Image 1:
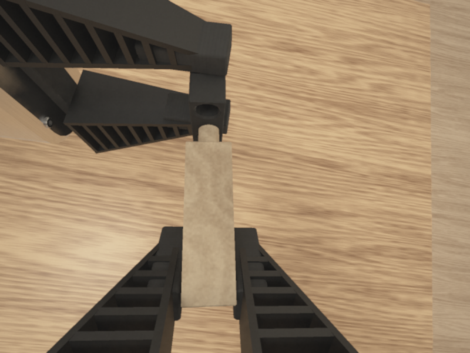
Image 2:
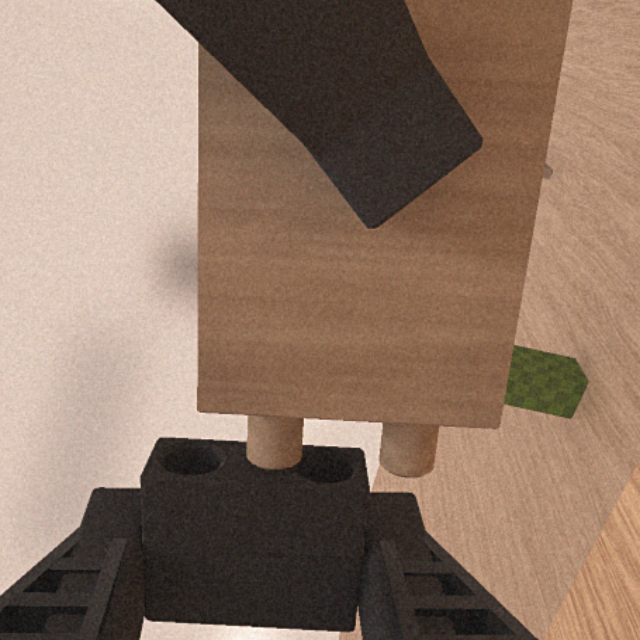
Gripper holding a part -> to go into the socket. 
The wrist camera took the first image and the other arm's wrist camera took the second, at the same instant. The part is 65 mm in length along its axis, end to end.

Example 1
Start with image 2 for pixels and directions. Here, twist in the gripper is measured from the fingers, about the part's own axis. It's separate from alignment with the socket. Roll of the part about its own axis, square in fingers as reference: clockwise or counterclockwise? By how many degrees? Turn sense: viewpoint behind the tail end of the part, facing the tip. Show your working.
Across its tip, its midline runs from [247, 457] to [431, 467]
Square in the fingers, that would run from [247, 457] to [431, 467]
So it's rolled about 0°
=> 0°

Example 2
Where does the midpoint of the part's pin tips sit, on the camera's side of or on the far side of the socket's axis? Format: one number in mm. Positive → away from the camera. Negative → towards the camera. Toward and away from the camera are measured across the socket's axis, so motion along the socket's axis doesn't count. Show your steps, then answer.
Image 2: tip at [339, 462], socket at [258, 461]
Image 1: tip at [208, 139], socket at [207, 125]
Let g be the gap along the axis, d the offset away from image 2's camera, and s the offset to the right in image 2
s ≈ 12.2 mm
In image 2 it looks 0.1 mm out along the axis: 0.87 g + 0.49 d - 0.03 s = 0.1
In image 1 it looks 0.7 mm across the axis (right is positive): 1.0 d = 0.7
Solving: g = 0.1 mm, d = 0.7 mm
=> 0.7

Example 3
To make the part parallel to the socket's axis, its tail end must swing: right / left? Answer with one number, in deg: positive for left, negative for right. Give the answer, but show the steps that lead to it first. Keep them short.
Tip at [339, 462]
30 mm back along its center line: [356, 265]
If it were straight, that would be at [356, 266]
The difference has a component of 0.1 px left
At about 7.44 px/mm, that's 0.1 / 7.44 = 0.0 mm
Its tail end leans asin(0.0 / 30) = 0° that way
=> 0

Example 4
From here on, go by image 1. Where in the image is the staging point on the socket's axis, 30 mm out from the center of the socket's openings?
[205, 198]

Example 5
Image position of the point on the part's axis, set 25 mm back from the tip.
[208, 195]

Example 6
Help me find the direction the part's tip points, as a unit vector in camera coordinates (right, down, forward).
[-0.03, -0.95, 0.32]

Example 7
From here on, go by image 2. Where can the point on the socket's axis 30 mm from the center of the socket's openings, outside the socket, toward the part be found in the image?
[265, 263]

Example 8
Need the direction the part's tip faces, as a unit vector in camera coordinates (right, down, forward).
[-0.05, 0.94, 0.34]

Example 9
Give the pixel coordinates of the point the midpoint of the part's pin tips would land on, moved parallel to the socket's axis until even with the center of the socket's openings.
[339, 463]

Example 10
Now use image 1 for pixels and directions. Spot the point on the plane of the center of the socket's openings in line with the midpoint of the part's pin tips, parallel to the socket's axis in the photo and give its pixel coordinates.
[208, 139]
